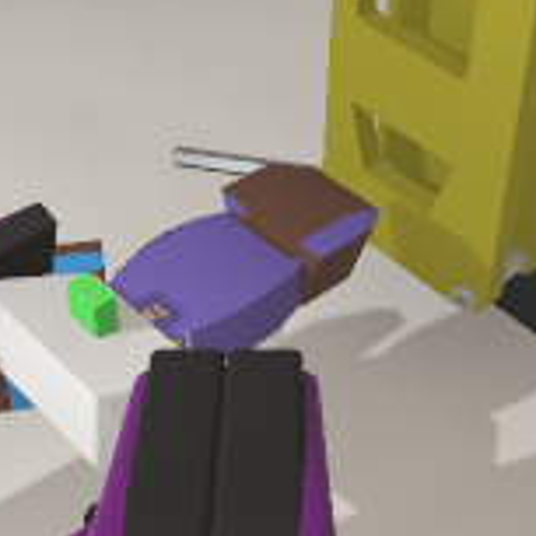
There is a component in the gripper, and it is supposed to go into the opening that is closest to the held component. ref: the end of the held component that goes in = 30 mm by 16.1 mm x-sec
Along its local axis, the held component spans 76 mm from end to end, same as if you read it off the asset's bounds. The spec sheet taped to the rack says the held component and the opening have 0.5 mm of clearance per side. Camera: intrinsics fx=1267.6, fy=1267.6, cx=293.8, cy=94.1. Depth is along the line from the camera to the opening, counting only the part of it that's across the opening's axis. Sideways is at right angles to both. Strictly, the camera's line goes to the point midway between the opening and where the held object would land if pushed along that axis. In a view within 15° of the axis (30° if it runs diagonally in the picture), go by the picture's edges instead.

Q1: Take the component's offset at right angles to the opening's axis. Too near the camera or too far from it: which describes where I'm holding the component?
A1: Too near the camera.
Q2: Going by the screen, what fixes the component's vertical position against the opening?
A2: Bring it higher
